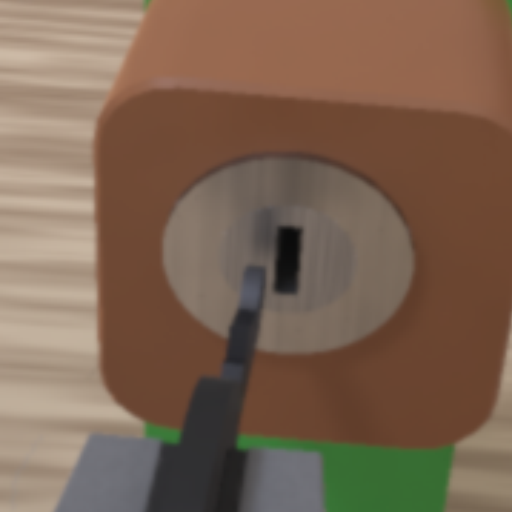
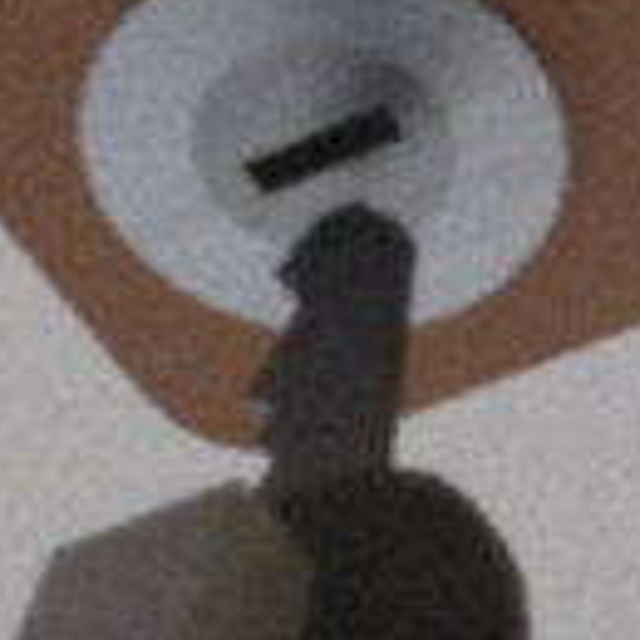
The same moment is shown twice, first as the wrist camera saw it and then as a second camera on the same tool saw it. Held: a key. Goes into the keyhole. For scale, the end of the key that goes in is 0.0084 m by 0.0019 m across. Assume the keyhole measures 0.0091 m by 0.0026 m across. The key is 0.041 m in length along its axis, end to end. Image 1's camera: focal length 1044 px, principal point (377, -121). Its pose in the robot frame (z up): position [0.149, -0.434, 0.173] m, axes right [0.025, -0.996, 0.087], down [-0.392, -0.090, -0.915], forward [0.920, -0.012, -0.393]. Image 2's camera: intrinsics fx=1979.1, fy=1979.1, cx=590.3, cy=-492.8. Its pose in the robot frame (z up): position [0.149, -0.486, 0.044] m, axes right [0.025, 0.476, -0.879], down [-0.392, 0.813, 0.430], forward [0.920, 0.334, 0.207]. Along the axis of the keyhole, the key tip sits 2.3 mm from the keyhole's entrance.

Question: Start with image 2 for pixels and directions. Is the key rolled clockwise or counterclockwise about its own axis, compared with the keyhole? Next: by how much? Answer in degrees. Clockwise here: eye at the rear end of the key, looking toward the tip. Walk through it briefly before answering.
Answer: Across its tip, its midline runs from (326, 226) to (367, 209)
Matched to the keyhole, that would run from (326, 226) to (367, 209)
So it's rolled about 0°
Final answer: 0°
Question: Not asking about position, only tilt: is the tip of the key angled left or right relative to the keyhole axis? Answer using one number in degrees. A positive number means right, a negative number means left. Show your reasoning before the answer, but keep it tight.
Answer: Tip at (347, 218)
10 mm back along its center line: (322, 372)
If it were straight, that would be at (318, 367)
The difference has a component of 4.9 px right
At about 20.67 px/mm, that's 4.9 / 20.67 = 0.2 mm
Its rear end leans asin(0.2 / 10) = 1° that way, so its tip points left
Final answer: -1
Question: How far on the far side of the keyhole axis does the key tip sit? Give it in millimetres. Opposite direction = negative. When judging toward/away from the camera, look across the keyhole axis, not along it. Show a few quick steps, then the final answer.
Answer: Image 2: tip at (347, 218), keyhole at (323, 150)
Image 1: tip at (257, 275), keyhole at (287, 260)
Let g be the gap along the axis, d the offset away from image 2's camera, and s the offset to the right in image 2
s ≈ 1.9 mm
In image 2 it looks 3.1 mm out along the axis: 0.67 g + 0.74 d - 0.01 s = 3.1
In image 1 it looks 1.8 mm out along the axis: 0.69 g - 0.44 d + 0.58 s = 1.8
Solving: g = 2.3 mm, d = 2.1 mm
Final answer: 2.1
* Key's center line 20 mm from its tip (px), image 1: (217, 450)
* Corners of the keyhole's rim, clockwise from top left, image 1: (277, 224), (303, 227), (297, 295), (273, 293)
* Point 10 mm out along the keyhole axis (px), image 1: (276, 337)
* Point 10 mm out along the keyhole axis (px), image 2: (293, 291)
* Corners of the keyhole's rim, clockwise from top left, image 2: (238, 164), (384, 101), (409, 136), (264, 197)
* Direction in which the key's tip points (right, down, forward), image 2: [0.01, -0.42, 0.91]
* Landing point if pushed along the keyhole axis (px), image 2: (352, 187)
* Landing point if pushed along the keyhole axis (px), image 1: (260, 258)
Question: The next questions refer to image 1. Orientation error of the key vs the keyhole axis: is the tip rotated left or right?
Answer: Right
